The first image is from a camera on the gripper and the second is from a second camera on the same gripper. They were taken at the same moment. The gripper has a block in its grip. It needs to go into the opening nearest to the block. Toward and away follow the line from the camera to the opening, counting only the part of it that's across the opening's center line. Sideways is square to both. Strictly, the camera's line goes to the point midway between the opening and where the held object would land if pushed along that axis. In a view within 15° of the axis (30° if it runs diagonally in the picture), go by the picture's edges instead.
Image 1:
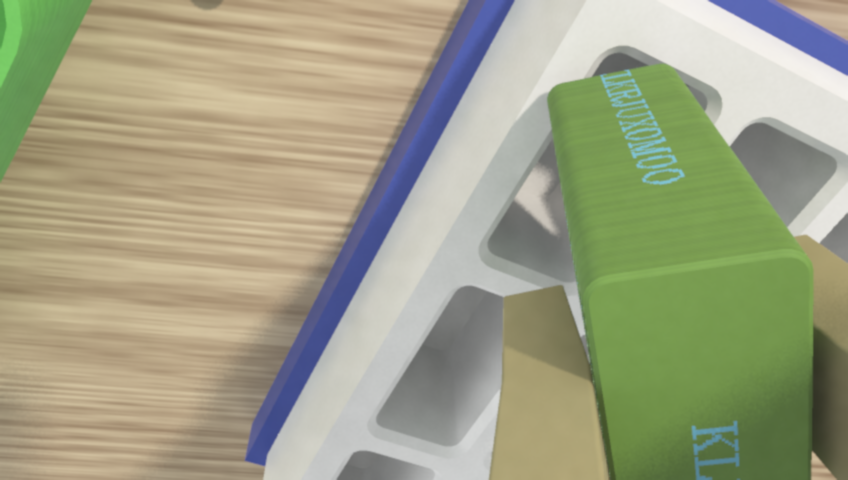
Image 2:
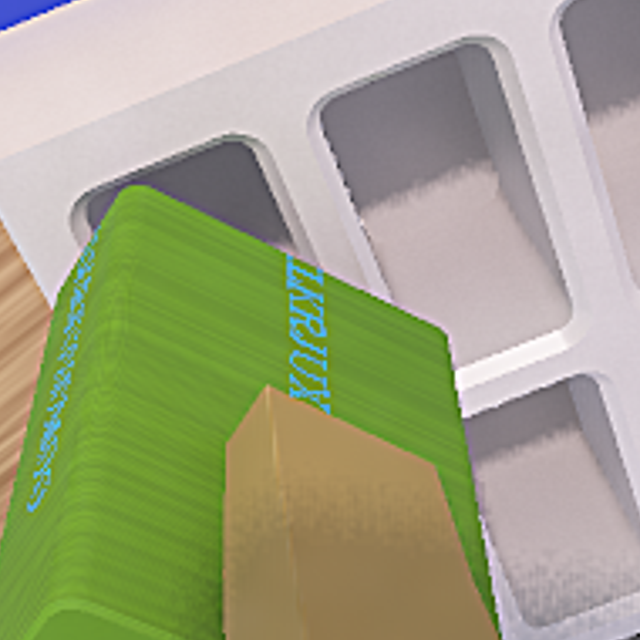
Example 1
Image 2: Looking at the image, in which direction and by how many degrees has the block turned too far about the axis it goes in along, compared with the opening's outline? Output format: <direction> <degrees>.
counterclockwise 39.2

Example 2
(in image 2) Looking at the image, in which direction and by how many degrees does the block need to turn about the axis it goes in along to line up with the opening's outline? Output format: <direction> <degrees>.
clockwise 39.2

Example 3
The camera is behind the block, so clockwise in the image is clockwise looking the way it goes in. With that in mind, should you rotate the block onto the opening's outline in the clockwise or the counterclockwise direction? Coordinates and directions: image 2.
Rotate it in the clockwise direction.

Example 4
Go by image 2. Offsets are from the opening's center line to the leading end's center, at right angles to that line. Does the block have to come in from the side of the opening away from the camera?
No

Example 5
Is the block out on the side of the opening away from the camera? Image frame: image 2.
No

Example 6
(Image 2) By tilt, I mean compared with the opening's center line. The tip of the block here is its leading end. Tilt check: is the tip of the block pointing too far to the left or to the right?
right

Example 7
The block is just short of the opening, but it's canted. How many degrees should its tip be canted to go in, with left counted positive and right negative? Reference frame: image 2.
+8.5°

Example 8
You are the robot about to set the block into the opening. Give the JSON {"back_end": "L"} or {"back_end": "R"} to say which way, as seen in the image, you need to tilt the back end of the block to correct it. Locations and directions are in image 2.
{"back_end": "R"}

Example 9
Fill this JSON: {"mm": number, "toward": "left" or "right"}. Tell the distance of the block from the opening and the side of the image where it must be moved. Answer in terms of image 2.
{"mm": 2.7, "toward": "left"}

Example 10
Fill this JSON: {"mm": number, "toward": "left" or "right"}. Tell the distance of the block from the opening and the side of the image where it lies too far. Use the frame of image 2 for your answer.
{"mm": 2.7, "toward": "right"}
